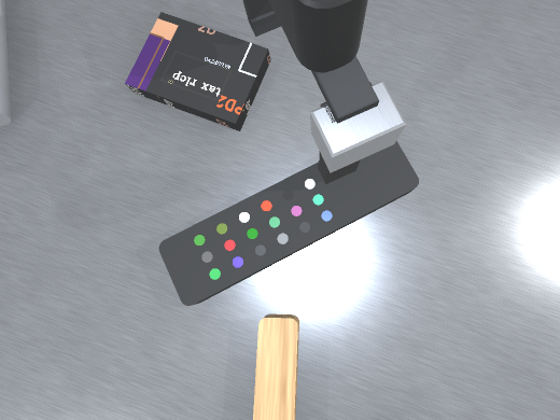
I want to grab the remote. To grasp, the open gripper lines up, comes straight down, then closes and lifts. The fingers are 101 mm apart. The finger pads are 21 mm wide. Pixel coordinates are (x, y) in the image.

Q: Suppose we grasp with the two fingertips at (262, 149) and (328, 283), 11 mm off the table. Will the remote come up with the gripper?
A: Yes.
